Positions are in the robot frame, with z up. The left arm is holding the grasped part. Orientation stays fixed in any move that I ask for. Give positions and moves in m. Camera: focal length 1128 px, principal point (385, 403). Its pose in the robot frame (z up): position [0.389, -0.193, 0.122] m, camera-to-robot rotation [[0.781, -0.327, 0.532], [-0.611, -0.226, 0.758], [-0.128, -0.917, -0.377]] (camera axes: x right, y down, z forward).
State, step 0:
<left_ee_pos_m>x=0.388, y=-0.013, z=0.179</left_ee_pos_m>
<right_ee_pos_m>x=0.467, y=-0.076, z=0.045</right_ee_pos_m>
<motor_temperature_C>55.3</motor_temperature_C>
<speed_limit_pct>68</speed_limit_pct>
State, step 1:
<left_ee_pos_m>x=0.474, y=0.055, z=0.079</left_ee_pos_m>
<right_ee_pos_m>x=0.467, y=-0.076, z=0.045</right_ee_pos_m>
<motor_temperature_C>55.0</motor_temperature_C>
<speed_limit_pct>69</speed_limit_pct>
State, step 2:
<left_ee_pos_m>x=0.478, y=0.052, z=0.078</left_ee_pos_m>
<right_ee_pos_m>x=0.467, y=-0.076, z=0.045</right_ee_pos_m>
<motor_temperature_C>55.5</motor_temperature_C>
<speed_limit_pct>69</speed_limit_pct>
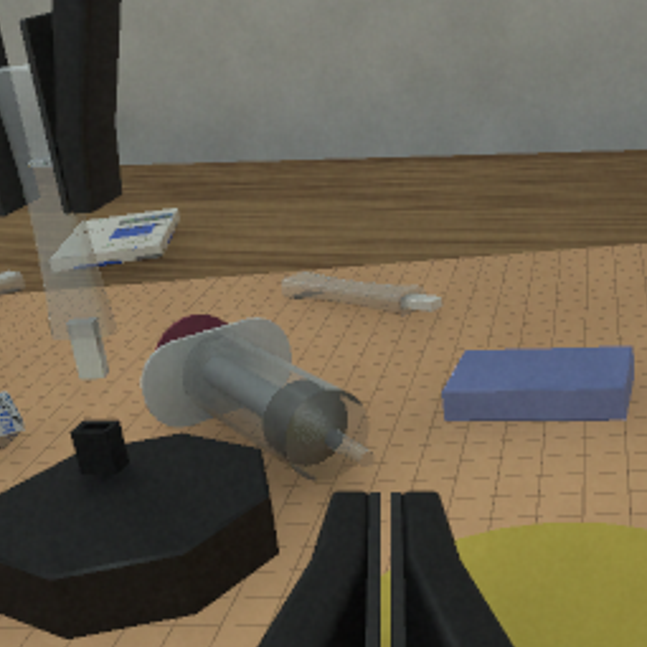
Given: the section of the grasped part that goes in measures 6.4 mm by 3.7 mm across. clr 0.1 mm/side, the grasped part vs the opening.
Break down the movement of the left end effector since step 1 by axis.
x=0.004, y=-0.003, z=-0.001
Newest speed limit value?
69%
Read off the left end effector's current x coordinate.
0.478
